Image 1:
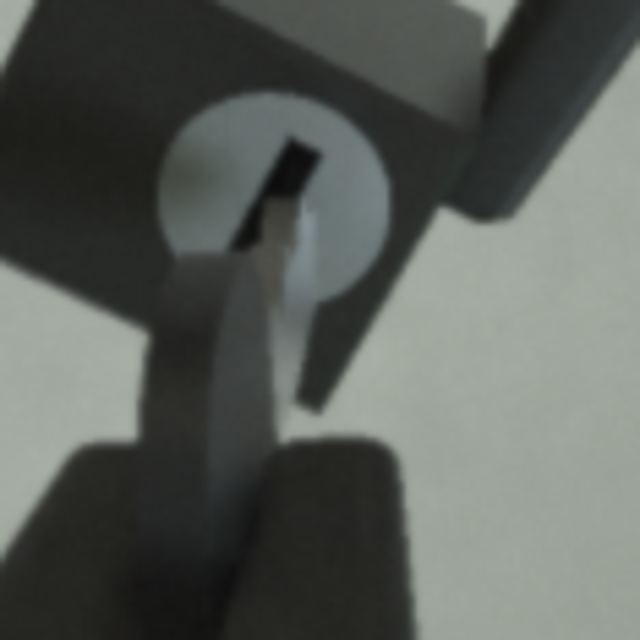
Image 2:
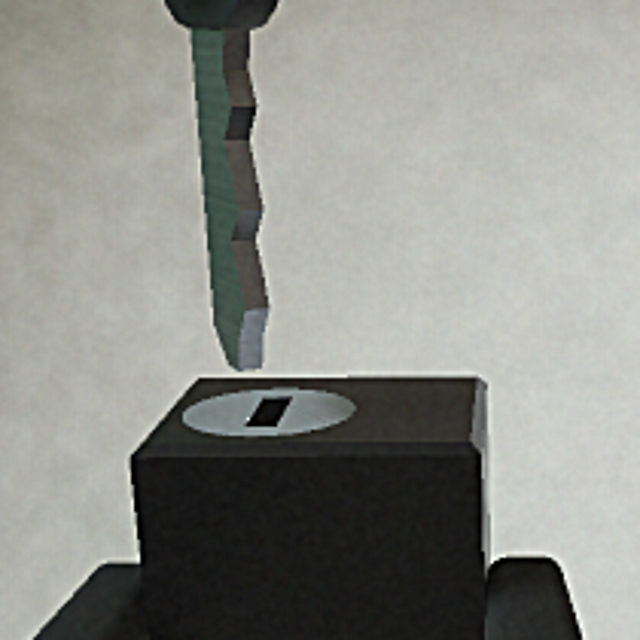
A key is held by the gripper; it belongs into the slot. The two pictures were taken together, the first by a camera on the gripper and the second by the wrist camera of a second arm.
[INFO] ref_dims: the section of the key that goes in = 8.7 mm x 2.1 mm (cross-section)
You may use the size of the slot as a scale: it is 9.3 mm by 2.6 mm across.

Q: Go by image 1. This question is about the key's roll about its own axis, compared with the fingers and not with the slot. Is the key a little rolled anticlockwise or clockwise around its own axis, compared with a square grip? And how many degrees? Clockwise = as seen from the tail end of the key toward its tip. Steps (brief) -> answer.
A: Across its tip, its midline runs from (280, 227) to (314, 226)
Square in the fingers, that would run from (280, 227) to (314, 226)
So it's rolled about 0°
So: 0 degrees
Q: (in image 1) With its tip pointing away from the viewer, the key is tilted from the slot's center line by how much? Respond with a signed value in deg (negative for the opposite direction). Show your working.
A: Tip at (297, 226)
50 mm back along its center line: (188, 635)
If it were straight, that would be at (199, 622)
The difference has a component of 15.4 px away from the viewer
At about 19.62 px/mm, that's 15.4 / 19.62 = 0.8 mm
Its tail end leans asin(0.8 / 50) = 1° that way, so its tip points toward the viewer
So: -1
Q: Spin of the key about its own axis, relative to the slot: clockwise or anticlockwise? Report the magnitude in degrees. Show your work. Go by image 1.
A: Across its tip, its midline runs from (280, 227) to (314, 226)
Matched to the slot, that would run from (282, 219) to (312, 234)
So it's rolled about 30° anticlockwise
So: 30 degrees anticlockwise
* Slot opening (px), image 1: (274, 202)
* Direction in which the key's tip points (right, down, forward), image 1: [-0.08, -0.41, 0.91]
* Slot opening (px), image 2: (269, 411)
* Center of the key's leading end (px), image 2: (245, 367)
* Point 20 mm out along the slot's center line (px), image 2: (252, 180)
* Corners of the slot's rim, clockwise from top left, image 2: (263, 397), (293, 397), (276, 427), (244, 427)
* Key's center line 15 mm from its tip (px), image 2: (232, 190)
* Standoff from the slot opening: 4.3 mm
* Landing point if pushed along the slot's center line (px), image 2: (249, 414)
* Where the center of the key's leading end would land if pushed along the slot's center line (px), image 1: (303, 203)
